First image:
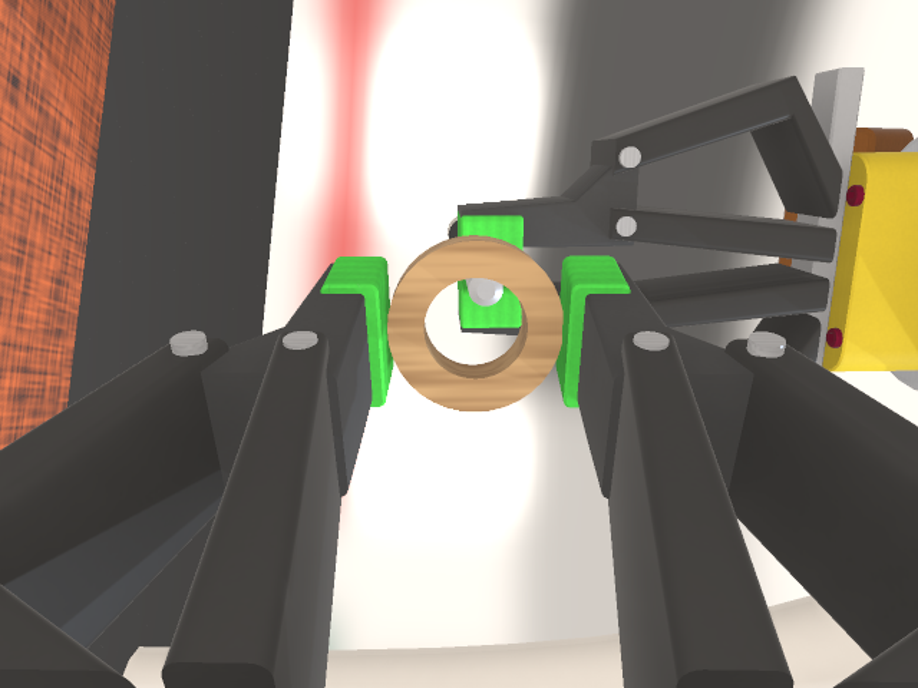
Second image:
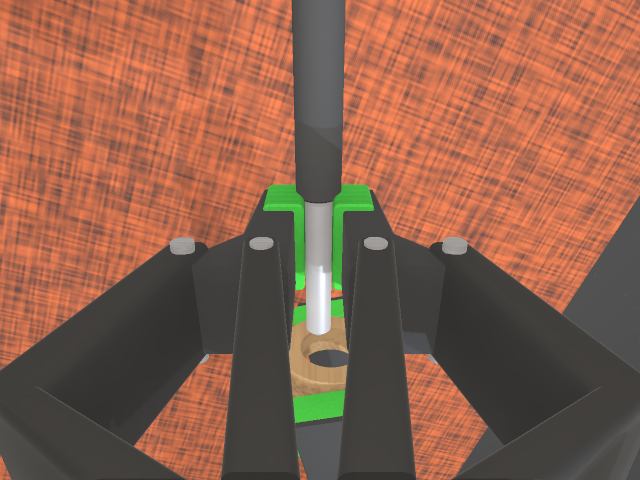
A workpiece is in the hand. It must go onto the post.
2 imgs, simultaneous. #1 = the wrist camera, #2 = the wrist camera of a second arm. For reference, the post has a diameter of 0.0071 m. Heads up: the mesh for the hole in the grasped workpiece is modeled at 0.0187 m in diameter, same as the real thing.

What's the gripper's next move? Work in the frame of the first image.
It's lined up and straight, so slide it straight on.
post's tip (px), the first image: [486, 290]
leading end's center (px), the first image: [473, 318]
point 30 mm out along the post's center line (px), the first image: [499, 326]
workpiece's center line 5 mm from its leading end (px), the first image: [474, 324]
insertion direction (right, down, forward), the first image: [-0.03, -0.26, 0.96]
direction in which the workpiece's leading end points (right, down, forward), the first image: [-0.03, -0.26, 0.96]
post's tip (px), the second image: [318, 331]
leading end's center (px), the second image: [330, 346]
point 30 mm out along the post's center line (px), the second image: [318, 406]
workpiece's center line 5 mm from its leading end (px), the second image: [330, 359]
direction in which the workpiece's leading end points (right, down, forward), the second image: [0.00, -0.89, -0.45]
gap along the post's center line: 8 mm
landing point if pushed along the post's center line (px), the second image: [331, 324]
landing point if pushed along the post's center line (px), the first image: [471, 309]
